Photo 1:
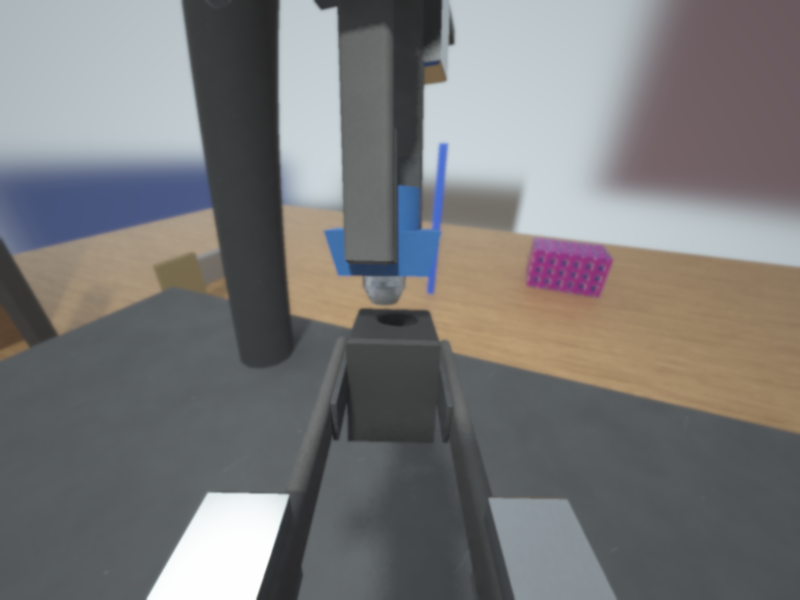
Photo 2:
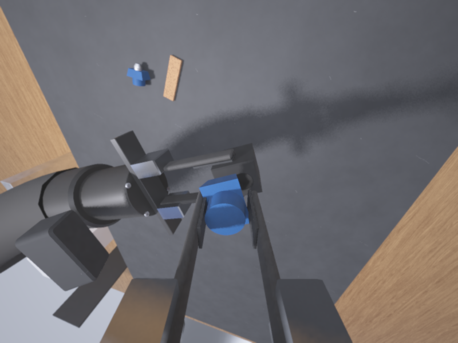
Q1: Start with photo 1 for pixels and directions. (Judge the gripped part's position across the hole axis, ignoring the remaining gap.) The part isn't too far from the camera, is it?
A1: No, it isn't.
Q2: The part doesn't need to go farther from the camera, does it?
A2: Yes, it does.
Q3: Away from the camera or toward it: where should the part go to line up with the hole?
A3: Away from it
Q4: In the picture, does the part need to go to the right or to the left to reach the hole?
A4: It needs to go to the right.
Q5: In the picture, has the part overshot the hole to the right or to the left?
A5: It has overshot to the left.
